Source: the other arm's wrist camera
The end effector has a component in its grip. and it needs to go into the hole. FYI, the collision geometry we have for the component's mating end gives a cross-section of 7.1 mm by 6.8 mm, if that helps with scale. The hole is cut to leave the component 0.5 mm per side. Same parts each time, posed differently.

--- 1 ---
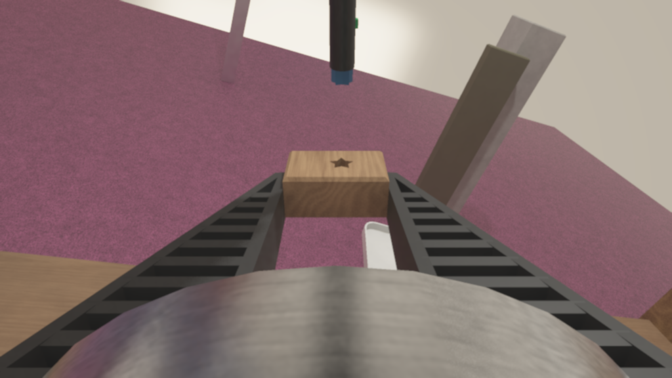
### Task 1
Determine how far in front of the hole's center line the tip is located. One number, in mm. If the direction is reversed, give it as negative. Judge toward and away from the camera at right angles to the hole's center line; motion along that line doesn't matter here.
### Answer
0.0

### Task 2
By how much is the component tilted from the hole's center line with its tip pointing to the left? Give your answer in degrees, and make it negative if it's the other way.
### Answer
0

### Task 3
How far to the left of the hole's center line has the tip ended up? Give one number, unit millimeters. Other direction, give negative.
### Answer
0.0

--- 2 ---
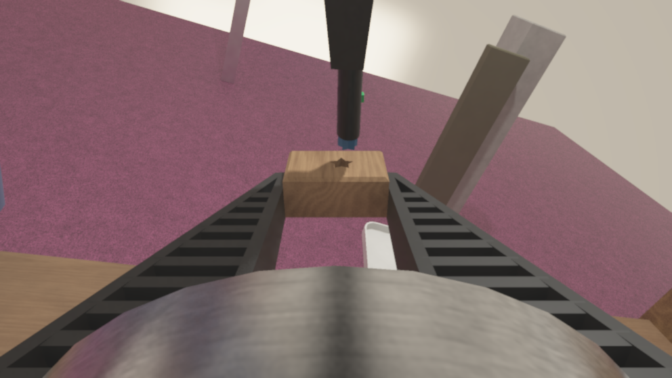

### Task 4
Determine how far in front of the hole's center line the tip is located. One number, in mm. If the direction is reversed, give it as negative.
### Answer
-0.8

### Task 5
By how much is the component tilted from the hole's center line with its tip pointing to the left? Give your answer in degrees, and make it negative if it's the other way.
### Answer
1

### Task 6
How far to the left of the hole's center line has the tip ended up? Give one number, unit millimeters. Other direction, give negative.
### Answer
-2.2

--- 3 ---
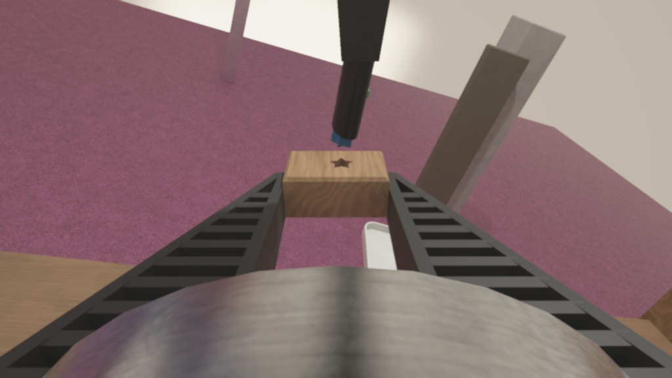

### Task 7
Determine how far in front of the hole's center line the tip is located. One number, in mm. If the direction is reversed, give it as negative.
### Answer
9.6

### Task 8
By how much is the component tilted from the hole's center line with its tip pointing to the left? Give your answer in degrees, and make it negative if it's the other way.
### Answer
10

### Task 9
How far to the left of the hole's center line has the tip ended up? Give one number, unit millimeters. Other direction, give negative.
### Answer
-0.1

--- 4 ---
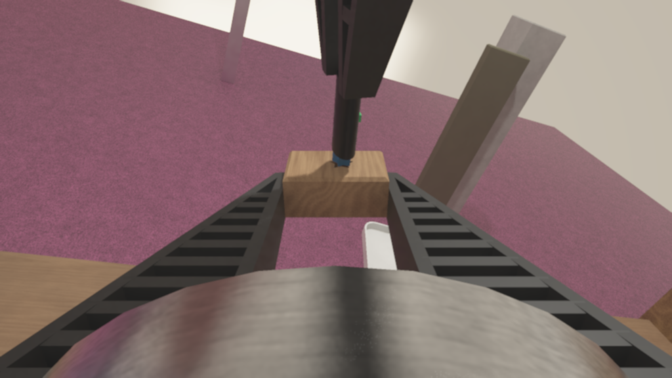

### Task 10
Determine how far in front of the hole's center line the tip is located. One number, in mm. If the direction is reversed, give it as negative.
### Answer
0.3

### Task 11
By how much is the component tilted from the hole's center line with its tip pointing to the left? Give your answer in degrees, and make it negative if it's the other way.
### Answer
4

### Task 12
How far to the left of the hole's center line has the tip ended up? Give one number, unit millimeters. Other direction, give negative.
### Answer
-0.3
